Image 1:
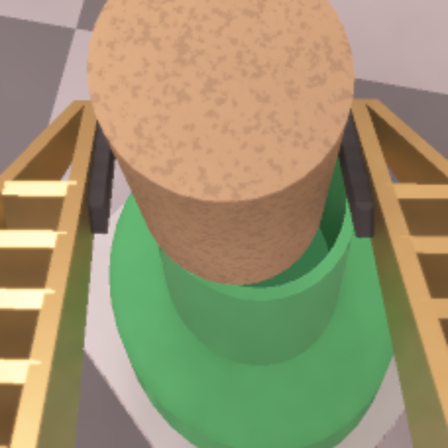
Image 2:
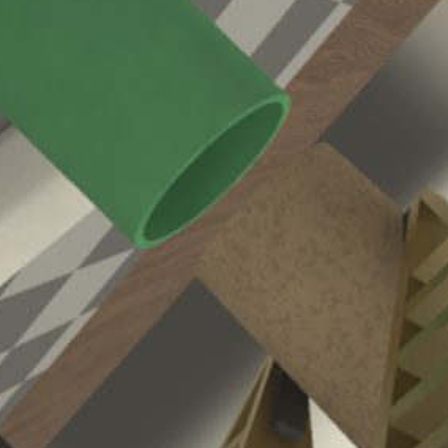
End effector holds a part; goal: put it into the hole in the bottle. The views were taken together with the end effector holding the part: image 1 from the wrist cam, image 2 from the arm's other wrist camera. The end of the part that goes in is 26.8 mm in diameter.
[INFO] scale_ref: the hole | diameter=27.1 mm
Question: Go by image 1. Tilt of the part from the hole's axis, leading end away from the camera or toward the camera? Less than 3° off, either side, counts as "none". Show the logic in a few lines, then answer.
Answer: If it were straight, the part would be seen about 20° from end-on
It's seen about 18° from end-on
Its back end leans 20 - 18 = 2° toward the camera, so its leading end points away from the camera
Answer: none
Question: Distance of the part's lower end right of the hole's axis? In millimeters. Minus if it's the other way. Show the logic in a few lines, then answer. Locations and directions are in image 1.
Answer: Leading end at (228, 179), hole at (250, 182)
Gap along the axis ≈ 9.3 mm
Pushed straight in, it lands at (230, 203)
Its miss has a component of 20.5 px left
Scale that way ≈ 7.02 px/mm
Offset = 20.5 / 7.02 = 2.9 mm
Answer: -2.9
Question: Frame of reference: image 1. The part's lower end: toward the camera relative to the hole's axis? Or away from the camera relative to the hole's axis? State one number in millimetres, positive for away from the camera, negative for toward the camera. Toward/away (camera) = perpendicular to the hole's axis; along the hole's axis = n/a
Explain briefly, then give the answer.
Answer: Image 1: leading end at (228, 179), hole at (250, 182)
Image 2: leading end at (263, 210), hole at (215, 173)
Let g be the gap along the axis, d the offset away from image 1's camera, and s the offset to the right in image 1
s ≈ -2.9 mm
In image 1 it looks 0.2 mm out along the axis: 0.34 g + 0.94 d + 0.03 s = 0.2
In image 2 it looks 8.1 mm out along the axis: 0.97 g + 0.19 d + 0.11 s = 8.1
Solving: g = 9.3 mm, d = -3.1 mm
Answer: -3.1
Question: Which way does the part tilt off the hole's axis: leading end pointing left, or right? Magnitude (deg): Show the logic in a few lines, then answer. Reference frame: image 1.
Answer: Leading end at (228, 179)
30 mm back along its center line: (219, 85)
If it were straight, that would be at (223, 79)
The difference has a component of 4.3 px left
At about 8.95 px/mm, that's 4.3 / 8.95 = 0.5 mm
Its back end leans asin(0.5 / 30) = 1° that way, so its leading end points right
Answer: 1° right
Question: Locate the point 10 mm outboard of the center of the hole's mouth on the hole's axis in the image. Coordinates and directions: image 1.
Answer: (249, 154)
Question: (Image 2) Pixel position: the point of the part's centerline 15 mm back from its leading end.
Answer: (342, 287)
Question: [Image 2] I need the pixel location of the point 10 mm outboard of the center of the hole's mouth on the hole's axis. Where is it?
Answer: (265, 222)
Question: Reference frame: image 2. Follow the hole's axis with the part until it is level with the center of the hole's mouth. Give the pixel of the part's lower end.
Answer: (215, 163)
